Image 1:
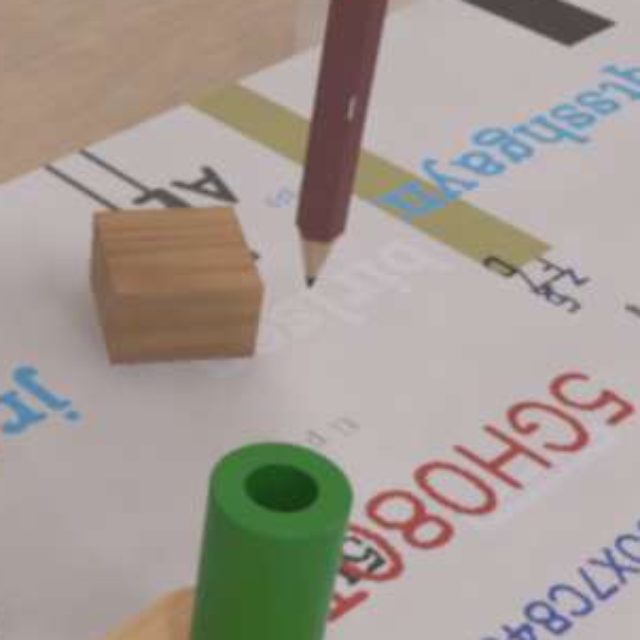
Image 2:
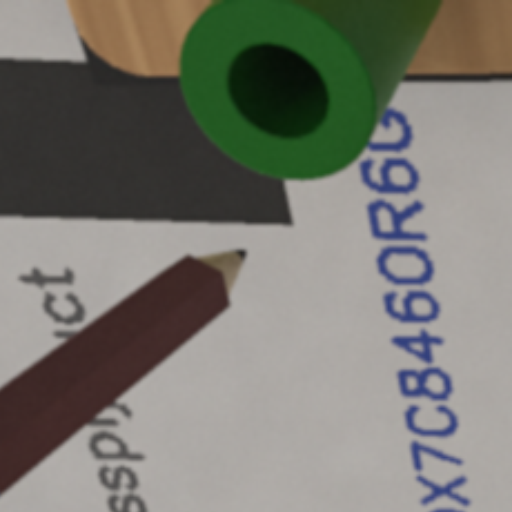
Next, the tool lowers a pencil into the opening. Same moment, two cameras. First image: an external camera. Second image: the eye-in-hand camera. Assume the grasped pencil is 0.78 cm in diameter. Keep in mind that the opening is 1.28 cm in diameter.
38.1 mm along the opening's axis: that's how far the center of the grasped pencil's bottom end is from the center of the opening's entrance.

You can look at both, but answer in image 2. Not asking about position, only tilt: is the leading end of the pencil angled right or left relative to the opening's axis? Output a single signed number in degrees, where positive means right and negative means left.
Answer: +5

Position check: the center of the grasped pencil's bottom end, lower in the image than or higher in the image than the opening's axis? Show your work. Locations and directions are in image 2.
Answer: Leading end at [243, 252], opening at [278, 92]
Gap along the axis ≈ 38.1 mm
Pushed straight in, it lands at [319, 125]
Its miss has a component of 35.3 px down in the image
Scale that way ≈ 7.57 px/mm
Offset = 35.3 / 7.57 = 4.7 mm
Answer: Lower

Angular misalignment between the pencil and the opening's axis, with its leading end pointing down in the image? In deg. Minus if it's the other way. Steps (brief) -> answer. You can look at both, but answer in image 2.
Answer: Leading end at [243, 252]
50 mm back along its center line: [24, 421]
If it were straight, that would be at [102, 489]
The difference has a component of 71.8 px up in the image
At about 9.86 px/mm, that's 71.8 / 9.86 = 7.3 mm
Its tail end leans asin(7.3 / 50) = 8° that way, so its leading end points down in the image
Answer: +8

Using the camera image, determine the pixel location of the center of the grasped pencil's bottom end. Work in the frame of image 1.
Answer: [309, 286]

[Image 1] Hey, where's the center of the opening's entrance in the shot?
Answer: [281, 486]

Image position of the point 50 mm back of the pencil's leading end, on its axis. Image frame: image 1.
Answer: [354, 28]

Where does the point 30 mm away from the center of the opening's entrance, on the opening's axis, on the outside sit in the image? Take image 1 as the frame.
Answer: [305, 349]

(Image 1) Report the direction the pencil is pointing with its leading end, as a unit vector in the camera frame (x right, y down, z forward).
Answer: [0.03, 0.62, 0.78]

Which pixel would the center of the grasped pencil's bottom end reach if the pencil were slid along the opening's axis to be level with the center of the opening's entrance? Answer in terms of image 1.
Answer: [279, 463]

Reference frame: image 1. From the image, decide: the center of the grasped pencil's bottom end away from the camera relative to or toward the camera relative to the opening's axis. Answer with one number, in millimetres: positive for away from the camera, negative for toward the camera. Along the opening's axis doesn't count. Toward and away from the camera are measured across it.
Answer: +6.2

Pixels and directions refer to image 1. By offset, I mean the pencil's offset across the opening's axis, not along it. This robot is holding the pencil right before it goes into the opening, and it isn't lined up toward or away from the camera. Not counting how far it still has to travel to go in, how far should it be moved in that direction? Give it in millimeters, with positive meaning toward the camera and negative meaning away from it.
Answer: +6.2 mm
